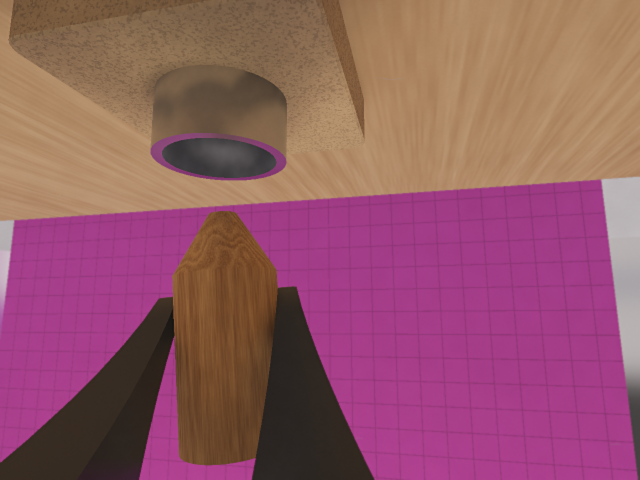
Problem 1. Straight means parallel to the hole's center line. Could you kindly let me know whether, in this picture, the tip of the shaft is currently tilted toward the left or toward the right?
The tip is tilted toward the left.

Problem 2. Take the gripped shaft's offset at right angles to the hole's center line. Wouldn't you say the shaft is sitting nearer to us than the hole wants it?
No

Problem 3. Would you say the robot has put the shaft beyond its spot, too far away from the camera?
Yes

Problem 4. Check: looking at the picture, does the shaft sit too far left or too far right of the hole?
Too far right

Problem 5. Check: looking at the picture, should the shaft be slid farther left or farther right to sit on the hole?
Farther left

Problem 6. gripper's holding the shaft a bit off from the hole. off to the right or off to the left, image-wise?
to the right
